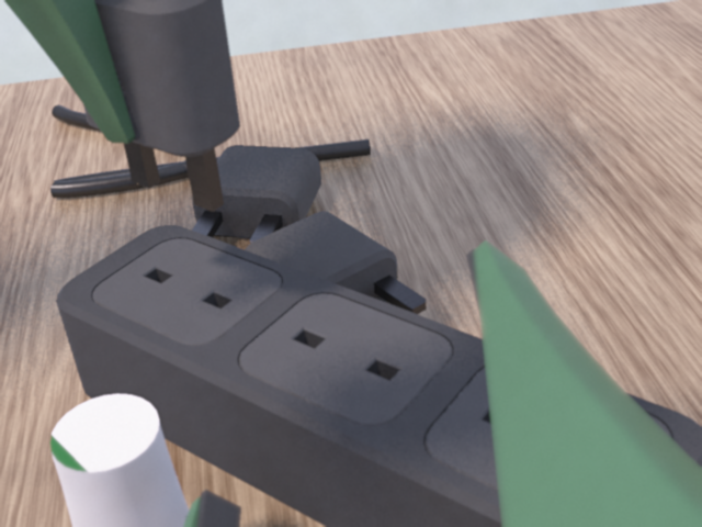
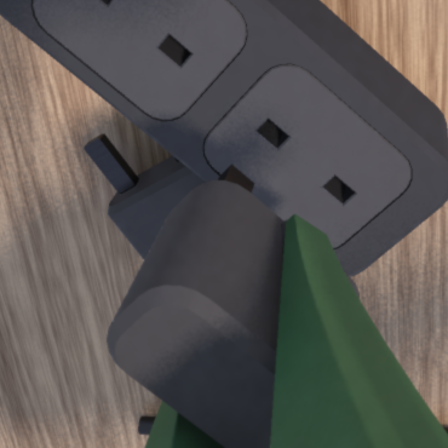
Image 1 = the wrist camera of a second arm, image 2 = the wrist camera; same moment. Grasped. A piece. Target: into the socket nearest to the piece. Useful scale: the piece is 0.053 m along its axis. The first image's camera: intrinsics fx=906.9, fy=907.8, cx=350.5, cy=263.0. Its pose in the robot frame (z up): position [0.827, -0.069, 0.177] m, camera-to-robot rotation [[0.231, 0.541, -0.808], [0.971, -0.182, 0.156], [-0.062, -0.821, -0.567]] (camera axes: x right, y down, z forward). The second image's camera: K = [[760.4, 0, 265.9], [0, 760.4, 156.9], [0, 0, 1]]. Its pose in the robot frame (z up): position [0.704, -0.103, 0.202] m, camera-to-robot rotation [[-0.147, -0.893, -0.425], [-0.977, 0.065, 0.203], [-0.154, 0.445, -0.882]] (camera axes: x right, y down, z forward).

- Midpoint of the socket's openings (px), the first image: (187, 286)
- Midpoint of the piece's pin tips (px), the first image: (177, 194)
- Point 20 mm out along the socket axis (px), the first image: (174, 224)
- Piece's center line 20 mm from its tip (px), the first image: (162, 121)
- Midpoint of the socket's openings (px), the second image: (306, 162)
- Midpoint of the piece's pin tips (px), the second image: (277, 211)
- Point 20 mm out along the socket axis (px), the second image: (296, 203)
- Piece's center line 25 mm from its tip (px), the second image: (257, 282)
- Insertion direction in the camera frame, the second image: [0.15, -0.45, 0.88]
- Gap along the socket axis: 30.7 mm
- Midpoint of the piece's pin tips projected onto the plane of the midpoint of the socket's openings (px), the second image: (294, 148)
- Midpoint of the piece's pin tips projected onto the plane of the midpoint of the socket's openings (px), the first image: (196, 294)
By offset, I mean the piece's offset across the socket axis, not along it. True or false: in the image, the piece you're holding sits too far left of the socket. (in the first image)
False
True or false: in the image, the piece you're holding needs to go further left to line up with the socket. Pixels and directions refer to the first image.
True
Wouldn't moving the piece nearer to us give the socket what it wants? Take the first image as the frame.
No
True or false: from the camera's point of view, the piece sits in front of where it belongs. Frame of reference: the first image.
True
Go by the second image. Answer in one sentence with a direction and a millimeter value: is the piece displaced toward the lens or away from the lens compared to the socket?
It is displaced 3.2 mm toward the lens.
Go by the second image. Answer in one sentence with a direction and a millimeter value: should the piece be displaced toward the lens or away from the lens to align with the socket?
It should be displaced 3.2 mm away from the lens.
